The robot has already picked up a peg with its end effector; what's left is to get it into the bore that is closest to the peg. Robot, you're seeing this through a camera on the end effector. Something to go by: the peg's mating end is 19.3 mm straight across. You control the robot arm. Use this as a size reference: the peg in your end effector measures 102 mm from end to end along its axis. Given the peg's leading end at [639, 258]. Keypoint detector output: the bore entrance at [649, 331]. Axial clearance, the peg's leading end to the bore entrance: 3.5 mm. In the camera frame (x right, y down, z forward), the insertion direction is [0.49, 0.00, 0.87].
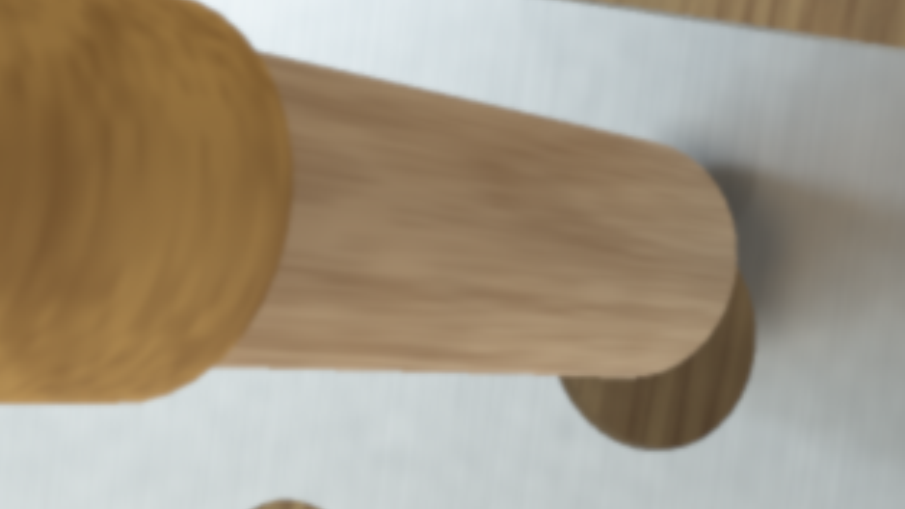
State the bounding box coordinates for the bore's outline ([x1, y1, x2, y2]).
[548, 211, 756, 450]
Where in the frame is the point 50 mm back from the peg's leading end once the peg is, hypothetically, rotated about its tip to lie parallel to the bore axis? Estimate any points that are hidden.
[223, 302]
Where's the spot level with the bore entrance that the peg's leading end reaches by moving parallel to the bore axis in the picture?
[659, 256]
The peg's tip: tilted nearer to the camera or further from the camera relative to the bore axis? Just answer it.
Further
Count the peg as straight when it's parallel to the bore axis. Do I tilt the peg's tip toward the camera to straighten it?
Yes.
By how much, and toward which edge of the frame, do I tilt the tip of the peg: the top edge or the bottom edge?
6° toward the top edge
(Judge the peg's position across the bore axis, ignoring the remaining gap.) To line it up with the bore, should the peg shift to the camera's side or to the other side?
the other side
